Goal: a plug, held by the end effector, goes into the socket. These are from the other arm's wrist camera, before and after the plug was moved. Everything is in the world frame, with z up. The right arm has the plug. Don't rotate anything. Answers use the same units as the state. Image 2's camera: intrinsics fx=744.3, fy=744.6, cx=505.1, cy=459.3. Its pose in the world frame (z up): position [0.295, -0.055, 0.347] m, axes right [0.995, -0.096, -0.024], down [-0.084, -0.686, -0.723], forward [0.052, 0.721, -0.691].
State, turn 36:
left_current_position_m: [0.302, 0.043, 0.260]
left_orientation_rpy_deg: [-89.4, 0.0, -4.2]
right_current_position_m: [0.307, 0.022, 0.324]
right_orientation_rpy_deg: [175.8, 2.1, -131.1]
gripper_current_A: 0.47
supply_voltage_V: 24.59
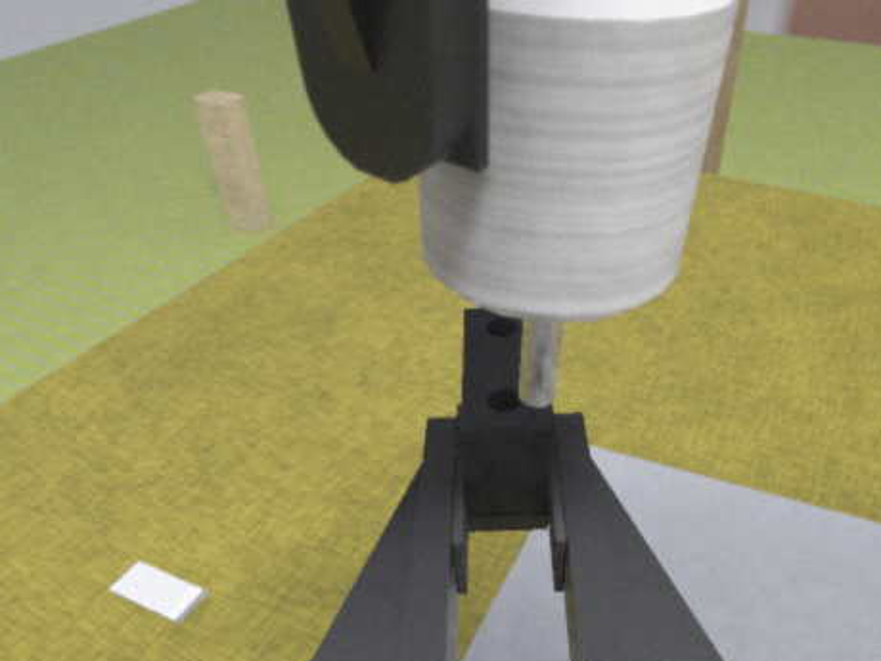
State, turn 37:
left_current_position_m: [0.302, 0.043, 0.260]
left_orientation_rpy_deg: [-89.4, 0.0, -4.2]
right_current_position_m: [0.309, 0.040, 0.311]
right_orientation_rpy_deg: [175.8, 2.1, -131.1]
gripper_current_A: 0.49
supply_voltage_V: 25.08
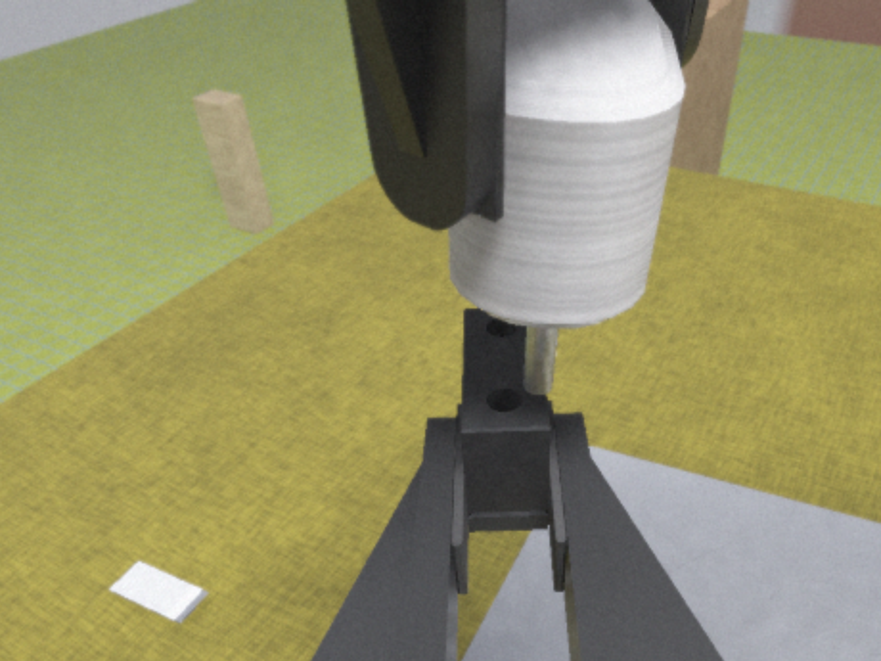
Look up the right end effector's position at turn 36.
[0.307, 0.022, 0.324]

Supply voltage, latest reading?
25.08 V
